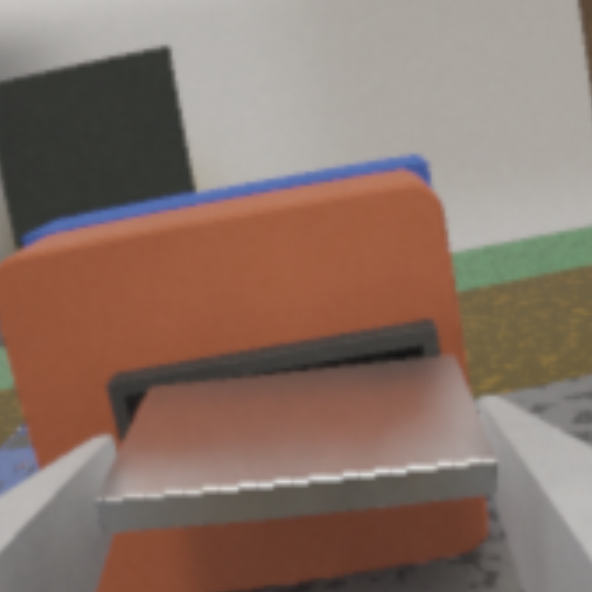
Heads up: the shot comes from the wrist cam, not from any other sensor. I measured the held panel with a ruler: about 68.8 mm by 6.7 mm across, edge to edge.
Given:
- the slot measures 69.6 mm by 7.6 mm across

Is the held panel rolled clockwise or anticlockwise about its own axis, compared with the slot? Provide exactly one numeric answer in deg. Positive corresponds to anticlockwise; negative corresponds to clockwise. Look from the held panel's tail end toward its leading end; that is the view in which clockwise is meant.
-3.7

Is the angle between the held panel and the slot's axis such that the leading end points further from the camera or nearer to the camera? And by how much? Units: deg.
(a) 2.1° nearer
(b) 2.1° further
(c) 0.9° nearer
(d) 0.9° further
a

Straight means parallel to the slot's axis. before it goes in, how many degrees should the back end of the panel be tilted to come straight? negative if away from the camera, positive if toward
+2.1°

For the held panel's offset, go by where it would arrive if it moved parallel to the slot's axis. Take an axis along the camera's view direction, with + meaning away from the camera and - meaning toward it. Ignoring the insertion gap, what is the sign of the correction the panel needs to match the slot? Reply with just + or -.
+

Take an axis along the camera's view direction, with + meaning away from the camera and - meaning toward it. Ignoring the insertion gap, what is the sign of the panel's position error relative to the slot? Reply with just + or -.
-
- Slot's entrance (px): (273, 386)
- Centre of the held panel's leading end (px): (302, 385)
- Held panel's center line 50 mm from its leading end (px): (296, 482)
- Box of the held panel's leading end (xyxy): [150, 354, 456, 414]
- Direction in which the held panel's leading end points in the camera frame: [-0.07, -0.30, 0.95]
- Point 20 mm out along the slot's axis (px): (268, 416)
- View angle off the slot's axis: 18.1°

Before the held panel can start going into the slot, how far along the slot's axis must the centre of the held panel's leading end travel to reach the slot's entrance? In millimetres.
Unclear from this far: about 0 to 17 mm. A closer look would settle it.
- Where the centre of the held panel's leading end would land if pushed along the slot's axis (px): (302, 381)
